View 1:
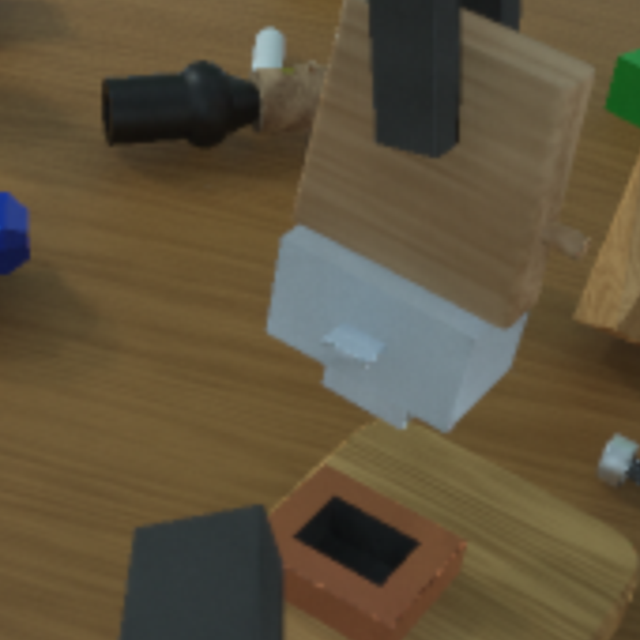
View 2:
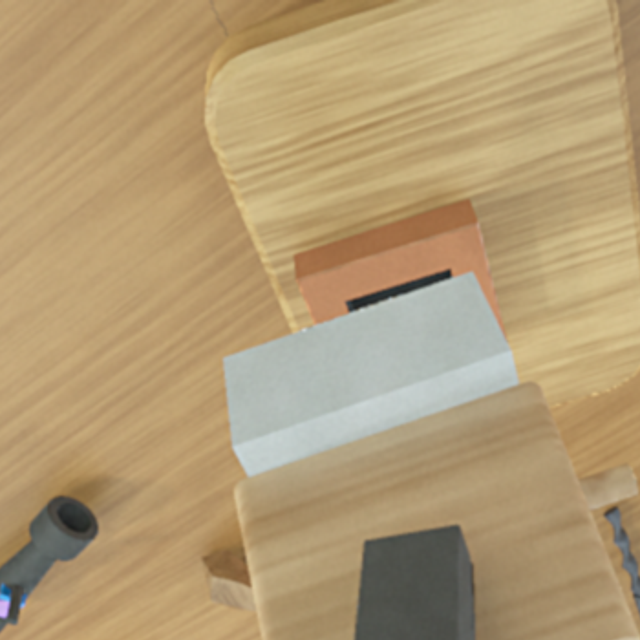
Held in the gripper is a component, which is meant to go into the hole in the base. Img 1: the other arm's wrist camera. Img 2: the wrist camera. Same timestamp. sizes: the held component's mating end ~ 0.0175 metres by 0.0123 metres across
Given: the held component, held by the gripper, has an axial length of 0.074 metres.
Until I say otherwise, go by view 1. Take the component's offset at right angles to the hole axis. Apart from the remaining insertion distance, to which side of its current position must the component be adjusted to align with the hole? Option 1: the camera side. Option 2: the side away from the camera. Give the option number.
1
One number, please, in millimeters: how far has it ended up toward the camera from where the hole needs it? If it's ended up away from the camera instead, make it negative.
-15 mm
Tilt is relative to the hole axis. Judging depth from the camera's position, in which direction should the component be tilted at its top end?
Away from the camera's position
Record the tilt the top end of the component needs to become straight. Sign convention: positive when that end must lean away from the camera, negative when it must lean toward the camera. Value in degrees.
1.6°
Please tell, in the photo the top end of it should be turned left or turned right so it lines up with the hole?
left
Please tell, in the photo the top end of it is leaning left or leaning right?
right
